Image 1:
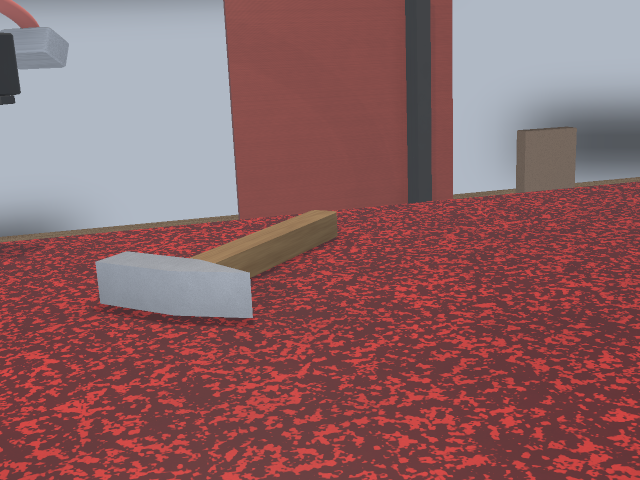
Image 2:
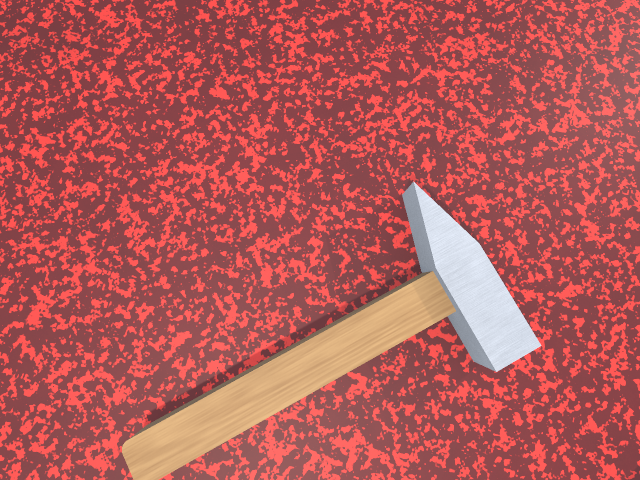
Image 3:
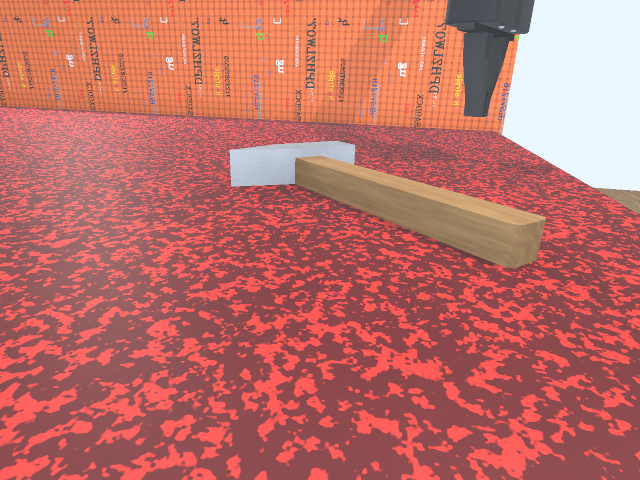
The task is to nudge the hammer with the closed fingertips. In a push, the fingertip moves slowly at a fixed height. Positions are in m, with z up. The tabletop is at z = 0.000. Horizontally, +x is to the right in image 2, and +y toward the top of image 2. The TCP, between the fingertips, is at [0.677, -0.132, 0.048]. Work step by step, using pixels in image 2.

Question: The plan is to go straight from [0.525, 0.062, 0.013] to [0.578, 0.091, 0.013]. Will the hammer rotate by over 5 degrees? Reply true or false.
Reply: Center of mass: [446, 294]
Path: [352, 268] to [442, 219]
Looking along the push, its line passes 0.038 m left of the center of mass.
Pushing on the left turns it clockwise.
Answer: true
